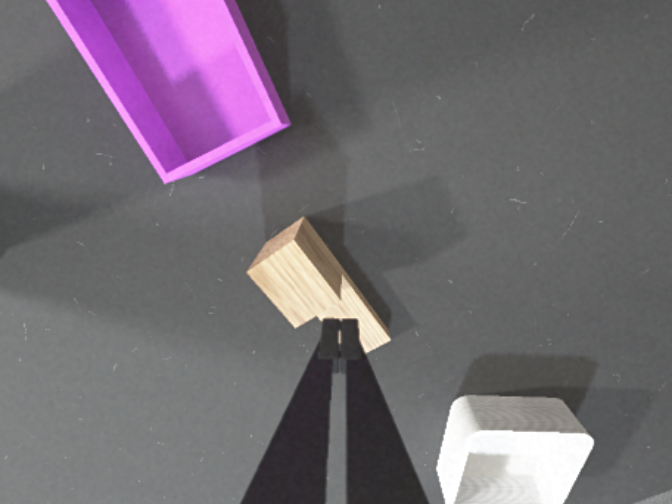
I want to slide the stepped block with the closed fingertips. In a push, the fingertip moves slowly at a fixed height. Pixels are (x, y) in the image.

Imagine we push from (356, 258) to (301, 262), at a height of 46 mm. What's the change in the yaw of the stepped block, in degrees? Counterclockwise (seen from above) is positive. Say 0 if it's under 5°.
15
